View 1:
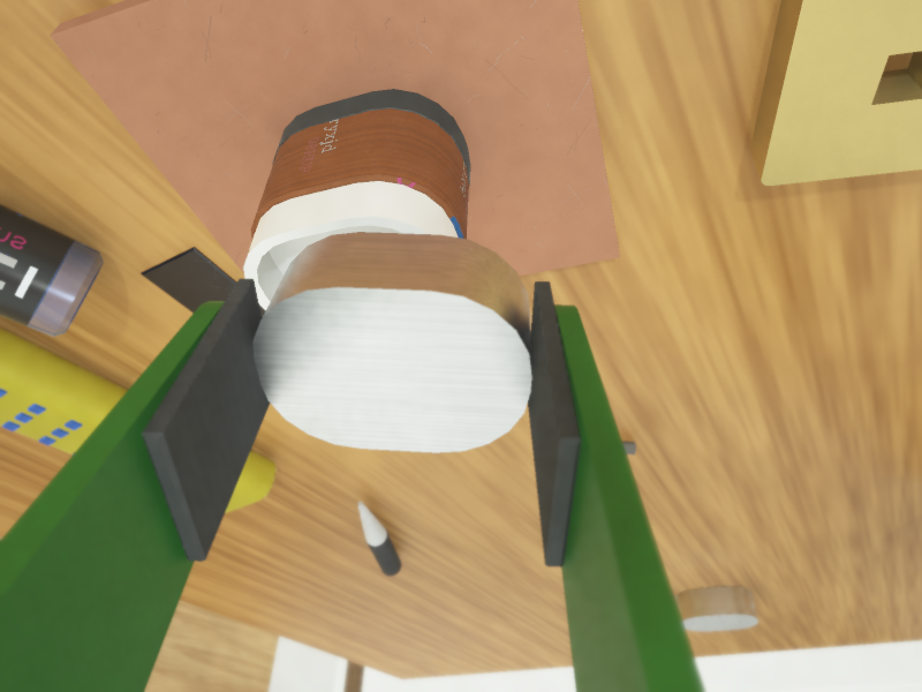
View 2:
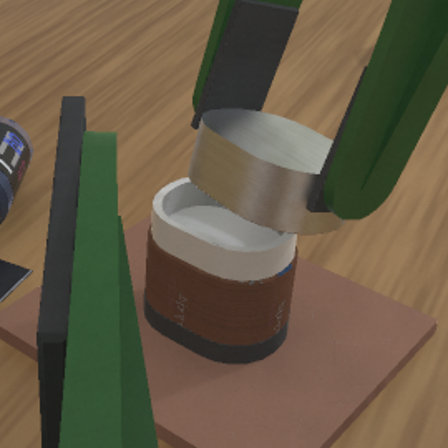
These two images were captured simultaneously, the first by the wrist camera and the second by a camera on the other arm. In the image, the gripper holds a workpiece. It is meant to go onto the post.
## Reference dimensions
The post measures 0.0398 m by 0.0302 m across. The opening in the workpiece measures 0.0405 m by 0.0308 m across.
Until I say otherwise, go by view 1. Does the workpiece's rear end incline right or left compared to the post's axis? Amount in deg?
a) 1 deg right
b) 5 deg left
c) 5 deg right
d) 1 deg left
b
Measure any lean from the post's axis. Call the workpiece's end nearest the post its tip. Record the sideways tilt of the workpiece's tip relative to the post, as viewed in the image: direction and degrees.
Right, 5°
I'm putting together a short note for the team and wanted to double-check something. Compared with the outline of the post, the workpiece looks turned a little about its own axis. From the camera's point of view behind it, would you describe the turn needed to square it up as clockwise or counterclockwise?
Counterclockwise
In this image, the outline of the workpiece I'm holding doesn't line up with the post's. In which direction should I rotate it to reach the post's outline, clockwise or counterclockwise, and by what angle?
Counterclockwise, 17°.
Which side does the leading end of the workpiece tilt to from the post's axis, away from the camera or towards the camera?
Away
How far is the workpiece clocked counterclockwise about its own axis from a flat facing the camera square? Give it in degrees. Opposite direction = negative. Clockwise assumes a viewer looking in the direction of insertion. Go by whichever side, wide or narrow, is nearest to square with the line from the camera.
13
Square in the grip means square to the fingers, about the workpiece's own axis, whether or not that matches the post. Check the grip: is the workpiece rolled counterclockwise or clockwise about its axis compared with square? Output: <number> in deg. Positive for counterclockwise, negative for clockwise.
0
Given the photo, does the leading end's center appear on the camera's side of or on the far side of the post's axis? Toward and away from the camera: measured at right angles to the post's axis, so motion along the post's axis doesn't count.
Camera's side
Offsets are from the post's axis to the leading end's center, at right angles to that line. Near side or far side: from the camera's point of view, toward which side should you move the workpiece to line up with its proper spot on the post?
Far side
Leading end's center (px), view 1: (406, 317)
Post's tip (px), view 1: (351, 284)
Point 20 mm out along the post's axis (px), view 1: (335, 372)
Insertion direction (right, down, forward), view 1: [0.04, -0.79, 0.61]
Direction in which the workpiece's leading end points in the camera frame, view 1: [0.07, -0.63, 0.77]
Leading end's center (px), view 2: (264, 196)
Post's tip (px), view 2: (225, 211)
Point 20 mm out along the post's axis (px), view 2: (231, 146)
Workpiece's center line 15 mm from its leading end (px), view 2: (279, 142)
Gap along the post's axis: 10 mm
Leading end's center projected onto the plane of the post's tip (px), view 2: (260, 228)
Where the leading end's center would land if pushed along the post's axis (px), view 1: (410, 275)
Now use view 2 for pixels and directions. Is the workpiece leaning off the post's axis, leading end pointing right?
No
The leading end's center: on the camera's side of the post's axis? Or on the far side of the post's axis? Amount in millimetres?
Camera's side, 6 mm
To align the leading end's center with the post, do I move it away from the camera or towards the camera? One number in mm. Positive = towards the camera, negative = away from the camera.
-6
